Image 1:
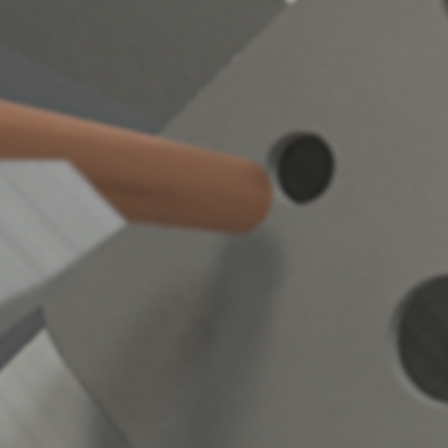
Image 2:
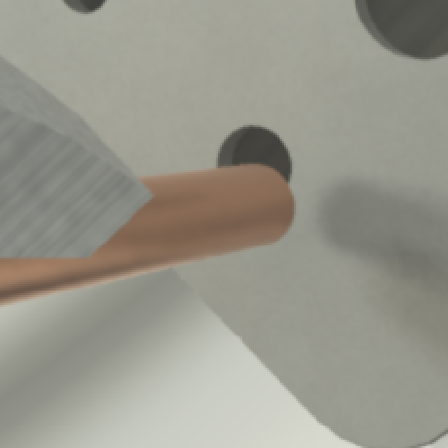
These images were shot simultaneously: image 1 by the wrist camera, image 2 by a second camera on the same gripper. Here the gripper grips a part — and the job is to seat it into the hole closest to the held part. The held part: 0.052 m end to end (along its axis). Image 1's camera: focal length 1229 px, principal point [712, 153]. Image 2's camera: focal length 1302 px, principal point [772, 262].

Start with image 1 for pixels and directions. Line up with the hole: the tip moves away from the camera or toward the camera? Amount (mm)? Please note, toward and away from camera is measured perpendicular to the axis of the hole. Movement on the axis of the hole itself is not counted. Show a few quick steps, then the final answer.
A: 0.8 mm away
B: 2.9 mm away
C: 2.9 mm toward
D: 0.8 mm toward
Image 1: tip at [236, 196], hole at [299, 167]
Image 2: tip at [256, 205], hole at [254, 165]
Let g be the gap along the axis, d the offset away from image 1's camera, and s the offset downward in image 1
s ≈ 4.7 mm
In image 1 it looks 5.8 mm out along the axis: 0.45 g + 0.89 d - 0.03 s = 5.8
In image 2 it looks 4.2 mm across the axis (down is positive): 0.95 d + 0.31 s = 4.2
Solving: g = 7.5 mm, d = 2.9 mm
Answer: C
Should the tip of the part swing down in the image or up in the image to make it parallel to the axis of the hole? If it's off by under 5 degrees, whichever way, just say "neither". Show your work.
Tip at [236, 196]
30 mm back along its center line: [64, 166]
If it were straight, that would be at [64, 166]
The difference has a component of 0.0 px up in the image
At about 11.35 px/mm, that's 0.0 / 11.35 = 0.0 mm
Its back end leans asin(0.0 / 30) = 0° that way
Answer: neither
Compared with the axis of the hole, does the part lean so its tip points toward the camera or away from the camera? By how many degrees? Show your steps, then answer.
If it were straight, the part would be seen about 29° from end-on
It's seen about 29° from end-on
Its back end leans 29 - 29 = 0°
Answer: 0 degrees
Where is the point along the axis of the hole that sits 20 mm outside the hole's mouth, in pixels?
[209, 145]
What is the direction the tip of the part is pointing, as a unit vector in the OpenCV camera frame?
[0.13, 0.12, 0.98]
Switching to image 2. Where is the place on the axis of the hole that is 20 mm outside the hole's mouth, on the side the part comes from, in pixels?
[148, 177]
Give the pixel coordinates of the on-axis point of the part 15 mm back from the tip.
[176, 219]
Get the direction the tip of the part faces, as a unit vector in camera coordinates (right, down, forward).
[0.12, -0.13, 0.98]
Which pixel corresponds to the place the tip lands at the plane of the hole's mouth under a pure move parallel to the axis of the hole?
[290, 199]
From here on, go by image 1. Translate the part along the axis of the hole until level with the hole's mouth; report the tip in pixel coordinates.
[268, 201]
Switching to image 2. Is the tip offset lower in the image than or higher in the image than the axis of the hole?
lower
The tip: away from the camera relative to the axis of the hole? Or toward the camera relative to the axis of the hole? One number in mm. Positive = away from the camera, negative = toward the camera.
-3.5
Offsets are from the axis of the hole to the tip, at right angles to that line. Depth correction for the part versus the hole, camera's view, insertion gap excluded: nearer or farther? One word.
farther
